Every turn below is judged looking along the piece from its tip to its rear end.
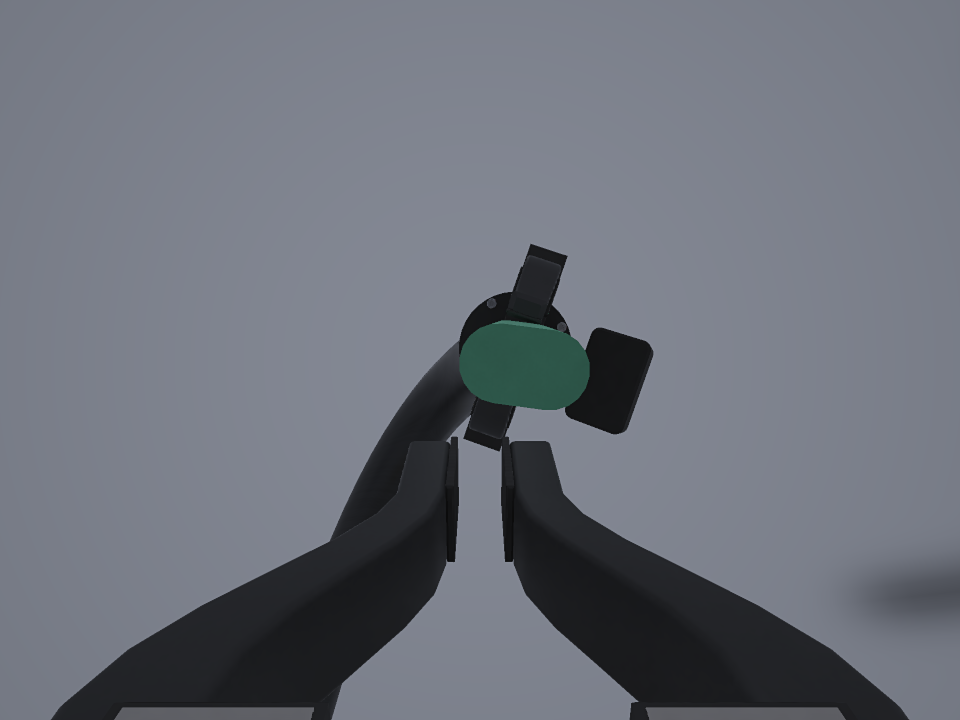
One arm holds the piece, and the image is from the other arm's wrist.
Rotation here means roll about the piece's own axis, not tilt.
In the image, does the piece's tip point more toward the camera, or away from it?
Toward
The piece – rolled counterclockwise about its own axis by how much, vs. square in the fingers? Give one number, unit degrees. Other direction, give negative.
11.5
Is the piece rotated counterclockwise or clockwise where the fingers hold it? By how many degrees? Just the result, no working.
Counterclockwise, 11.5°
